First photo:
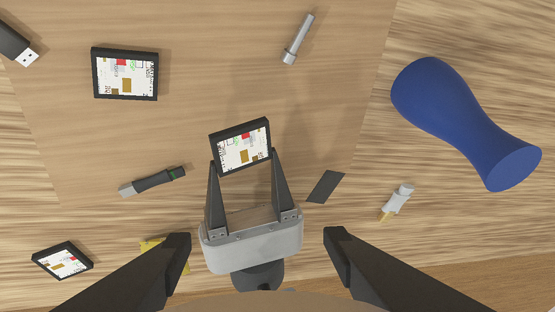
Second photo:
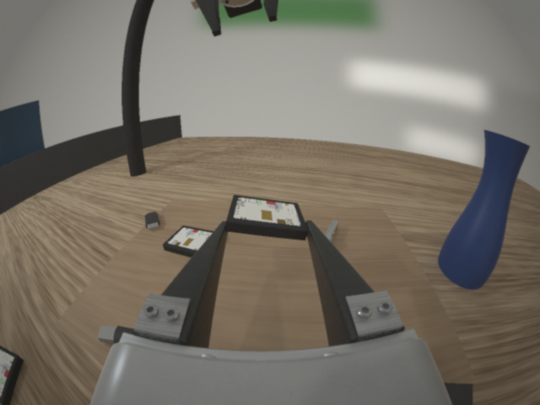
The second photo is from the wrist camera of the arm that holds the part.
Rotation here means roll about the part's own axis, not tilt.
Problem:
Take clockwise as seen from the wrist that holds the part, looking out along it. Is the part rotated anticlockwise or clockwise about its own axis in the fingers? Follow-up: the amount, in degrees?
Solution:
Clockwise, 10°
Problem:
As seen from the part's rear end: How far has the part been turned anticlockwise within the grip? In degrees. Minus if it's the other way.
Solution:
-10
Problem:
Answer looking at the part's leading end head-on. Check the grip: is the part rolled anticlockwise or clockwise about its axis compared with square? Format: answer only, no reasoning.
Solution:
Anticlockwise
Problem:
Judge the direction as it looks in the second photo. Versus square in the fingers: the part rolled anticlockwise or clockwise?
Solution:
Clockwise
